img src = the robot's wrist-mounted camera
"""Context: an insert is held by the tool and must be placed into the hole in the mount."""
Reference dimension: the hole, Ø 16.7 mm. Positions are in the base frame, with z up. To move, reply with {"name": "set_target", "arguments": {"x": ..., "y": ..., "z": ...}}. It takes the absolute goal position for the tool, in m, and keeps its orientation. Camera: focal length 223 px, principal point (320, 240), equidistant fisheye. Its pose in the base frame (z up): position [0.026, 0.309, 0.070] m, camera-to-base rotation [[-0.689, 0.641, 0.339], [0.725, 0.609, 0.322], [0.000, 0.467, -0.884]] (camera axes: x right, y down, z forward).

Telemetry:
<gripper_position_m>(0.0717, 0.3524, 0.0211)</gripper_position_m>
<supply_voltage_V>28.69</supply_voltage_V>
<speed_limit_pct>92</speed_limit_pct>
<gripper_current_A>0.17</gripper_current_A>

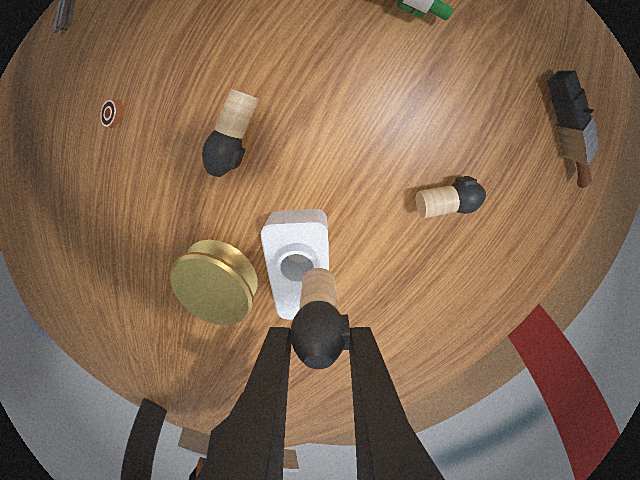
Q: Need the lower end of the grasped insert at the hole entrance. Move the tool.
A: {"name": "set_target", "arguments": {"x": 0.0787, "y": 0.3442, "z": 0.0124}}
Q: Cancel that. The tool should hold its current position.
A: {"name": "set_target", "arguments": {"x": 0.0717, "y": 0.3524, "z": 0.0211}}
